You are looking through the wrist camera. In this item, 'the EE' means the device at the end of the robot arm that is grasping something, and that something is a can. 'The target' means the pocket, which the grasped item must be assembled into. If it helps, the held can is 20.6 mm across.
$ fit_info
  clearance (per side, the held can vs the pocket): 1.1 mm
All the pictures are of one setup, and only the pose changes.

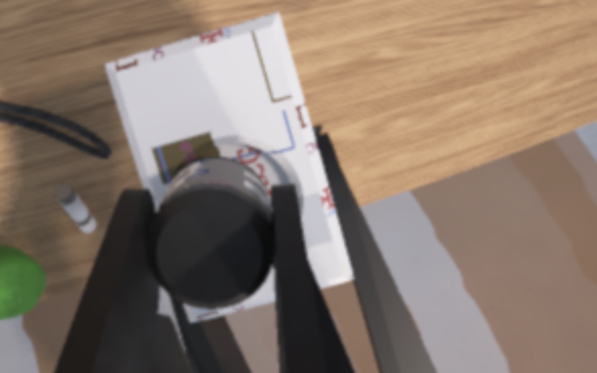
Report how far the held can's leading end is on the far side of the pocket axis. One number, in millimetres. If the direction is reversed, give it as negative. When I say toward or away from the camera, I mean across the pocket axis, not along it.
1.1
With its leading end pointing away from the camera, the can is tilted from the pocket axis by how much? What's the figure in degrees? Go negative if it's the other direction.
0
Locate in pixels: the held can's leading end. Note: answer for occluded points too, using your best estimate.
[217, 205]

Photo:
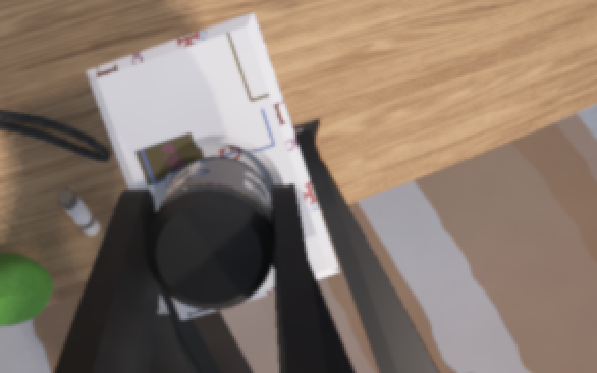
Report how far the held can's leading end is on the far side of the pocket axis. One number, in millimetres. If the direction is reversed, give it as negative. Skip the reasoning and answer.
0.1
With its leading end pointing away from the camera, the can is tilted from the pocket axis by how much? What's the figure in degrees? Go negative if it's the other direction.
0
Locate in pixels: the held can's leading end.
[218, 204]

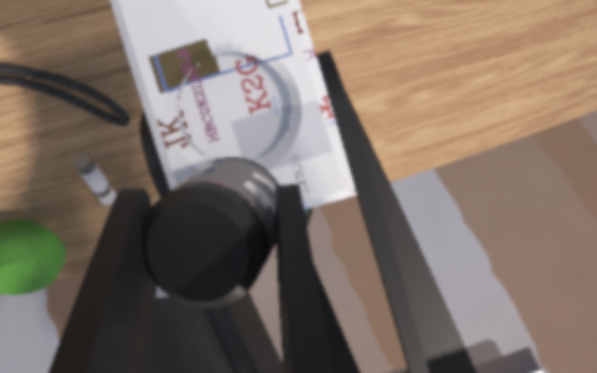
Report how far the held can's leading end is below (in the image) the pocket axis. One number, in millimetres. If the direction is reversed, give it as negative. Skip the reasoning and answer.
18.7
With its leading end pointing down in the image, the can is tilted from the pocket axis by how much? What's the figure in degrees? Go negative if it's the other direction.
0
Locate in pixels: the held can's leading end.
[236, 206]

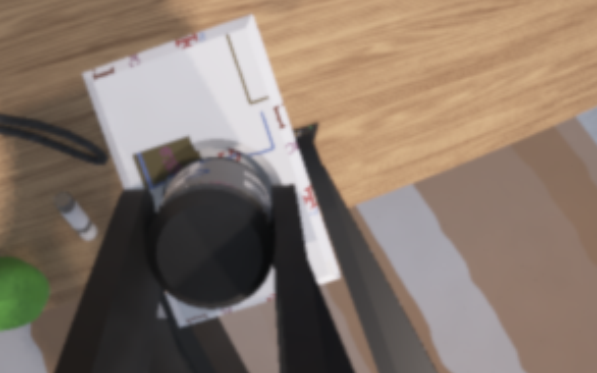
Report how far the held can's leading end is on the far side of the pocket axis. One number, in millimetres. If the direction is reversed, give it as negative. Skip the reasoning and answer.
0.0
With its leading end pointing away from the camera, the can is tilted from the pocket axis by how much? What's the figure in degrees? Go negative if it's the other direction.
0
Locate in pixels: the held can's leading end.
[217, 205]

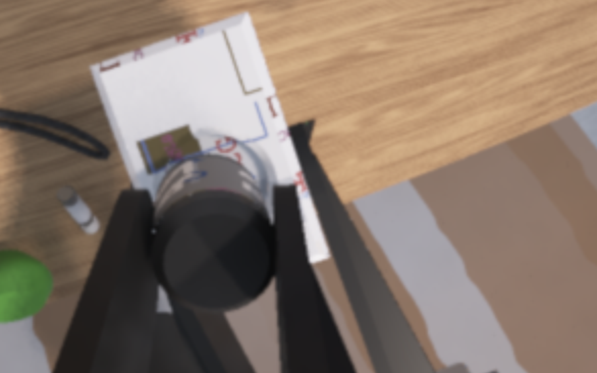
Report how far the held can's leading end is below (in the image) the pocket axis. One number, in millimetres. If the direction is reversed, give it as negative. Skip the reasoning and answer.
-0.5
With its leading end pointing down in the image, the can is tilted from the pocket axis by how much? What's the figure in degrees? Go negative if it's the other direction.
-5
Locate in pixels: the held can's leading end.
[207, 200]

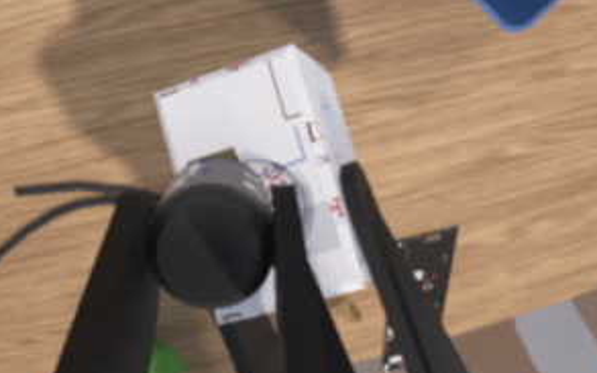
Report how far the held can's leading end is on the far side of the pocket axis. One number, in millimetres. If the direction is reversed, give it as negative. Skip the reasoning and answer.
1.6
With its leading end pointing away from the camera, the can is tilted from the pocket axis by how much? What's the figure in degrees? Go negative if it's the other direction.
14
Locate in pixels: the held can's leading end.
[217, 205]

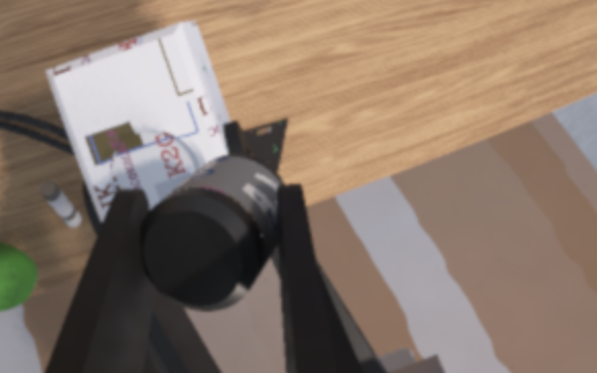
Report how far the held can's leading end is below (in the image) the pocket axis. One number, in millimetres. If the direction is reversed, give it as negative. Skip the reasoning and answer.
-2.7
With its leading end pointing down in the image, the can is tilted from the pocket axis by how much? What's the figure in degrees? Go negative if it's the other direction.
-4
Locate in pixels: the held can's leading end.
[242, 201]

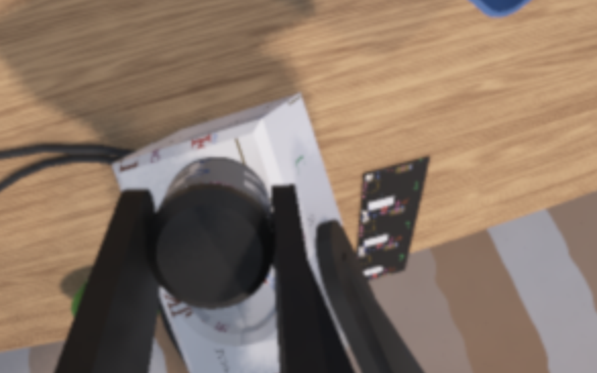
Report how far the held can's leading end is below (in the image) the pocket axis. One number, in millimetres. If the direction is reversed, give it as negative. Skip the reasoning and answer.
-21.1
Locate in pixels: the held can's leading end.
[217, 205]
